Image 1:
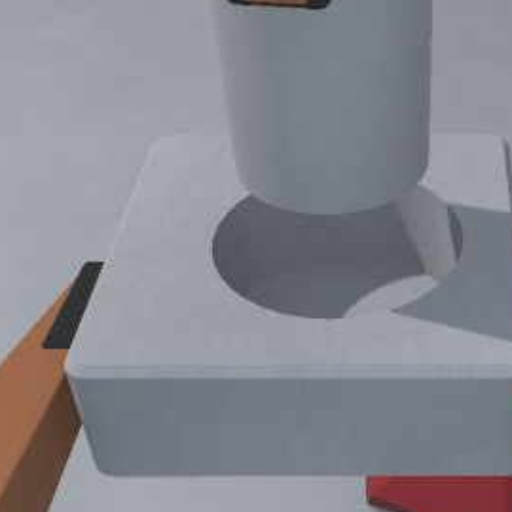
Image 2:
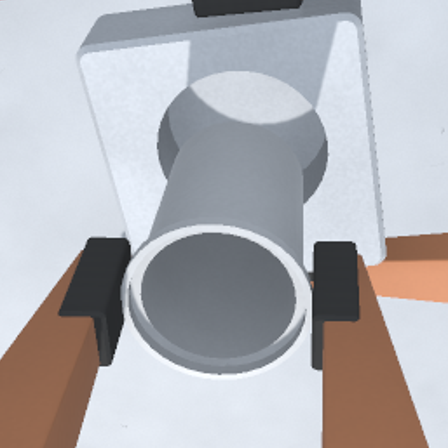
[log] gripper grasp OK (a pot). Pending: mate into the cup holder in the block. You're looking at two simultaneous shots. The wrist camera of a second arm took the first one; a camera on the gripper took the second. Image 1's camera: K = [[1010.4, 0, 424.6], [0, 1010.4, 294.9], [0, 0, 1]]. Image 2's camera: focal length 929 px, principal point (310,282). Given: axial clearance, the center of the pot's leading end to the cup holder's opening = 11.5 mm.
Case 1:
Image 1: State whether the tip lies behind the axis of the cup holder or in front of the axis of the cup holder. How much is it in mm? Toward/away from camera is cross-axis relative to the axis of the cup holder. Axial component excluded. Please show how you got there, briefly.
Image 1: tip at (332,159), cup holder at (338,237)
Image 2: tip at (237,181), cup holder at (242,151)
Let g be the gap along the axis, d the offset away from image 1's camera, and s the offset to the right in image 1
s ≈ 0.0 mm
In image 1 it looks 9.3 mm out along the axis: 0.81 g + 0.59 d = 9.3
In image 2 it looks 0.0 mm across the axis (right is positive): -0.91 d - 0.42 s = 0.0
Solving: g = 11.5 mm, d = 0.0 mm
Answer: 0.0 mm

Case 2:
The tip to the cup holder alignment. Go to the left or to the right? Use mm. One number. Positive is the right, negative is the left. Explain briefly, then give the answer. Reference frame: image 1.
Tip at (332,159), cup holder at (338,237)
Gap along the axis ≈ 11.5 mm
Pushed straight in, it lands at (338,237)
Its miss has a component of 0.0 px to the left
Scale that way ≈ 7.98 px/mm
Offset = 0.0 / 7.98 = 0.0 mm
Answer: 0.0
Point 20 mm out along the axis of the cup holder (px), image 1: (328,94)
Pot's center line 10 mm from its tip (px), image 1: (327,82)
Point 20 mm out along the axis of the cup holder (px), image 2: (233,206)
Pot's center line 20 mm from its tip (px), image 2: (227,243)
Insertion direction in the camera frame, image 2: [0.01, -0.57, 0.82]
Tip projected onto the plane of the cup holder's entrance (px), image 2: (242,151)
